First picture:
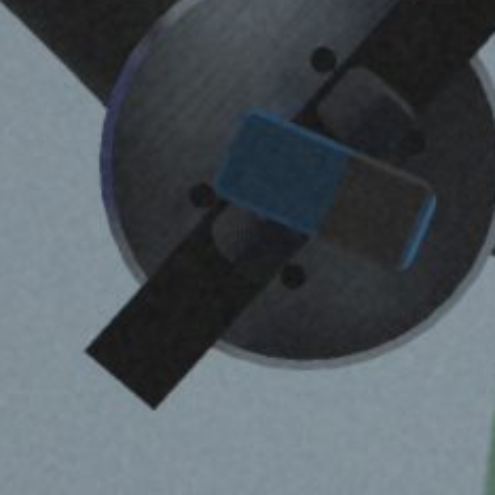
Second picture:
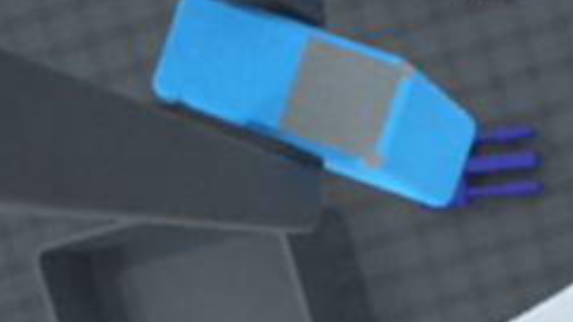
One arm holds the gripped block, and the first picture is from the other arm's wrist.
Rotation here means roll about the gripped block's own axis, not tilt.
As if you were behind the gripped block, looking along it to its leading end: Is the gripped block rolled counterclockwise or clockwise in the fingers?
clockwise

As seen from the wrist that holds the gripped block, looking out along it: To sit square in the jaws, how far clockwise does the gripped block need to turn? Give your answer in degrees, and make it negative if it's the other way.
-19

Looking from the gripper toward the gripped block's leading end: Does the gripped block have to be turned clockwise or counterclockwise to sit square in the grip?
counterclockwise

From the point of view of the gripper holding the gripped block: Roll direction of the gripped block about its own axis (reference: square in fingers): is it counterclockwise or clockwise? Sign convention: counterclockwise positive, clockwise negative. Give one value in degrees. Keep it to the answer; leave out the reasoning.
-19
